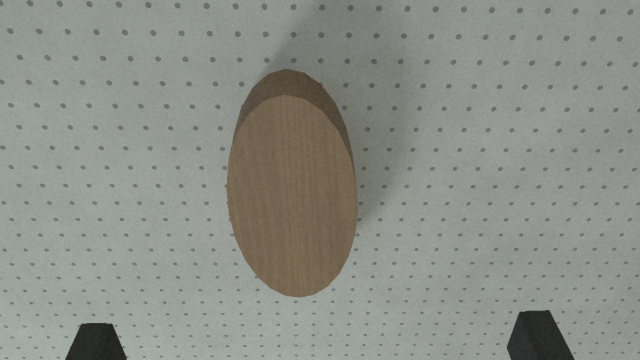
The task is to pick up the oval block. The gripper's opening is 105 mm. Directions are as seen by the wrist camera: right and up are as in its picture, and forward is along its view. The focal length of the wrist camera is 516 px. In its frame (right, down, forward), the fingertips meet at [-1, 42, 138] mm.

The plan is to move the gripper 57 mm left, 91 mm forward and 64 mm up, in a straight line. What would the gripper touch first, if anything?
The oval block

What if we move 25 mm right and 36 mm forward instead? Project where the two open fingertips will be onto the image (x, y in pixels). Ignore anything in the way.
[235, 307] and [545, 298]

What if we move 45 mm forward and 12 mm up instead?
[169, 267] and [465, 259]

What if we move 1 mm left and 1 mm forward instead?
[118, 339] and [505, 327]

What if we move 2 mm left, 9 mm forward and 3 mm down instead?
[126, 339] and [494, 329]
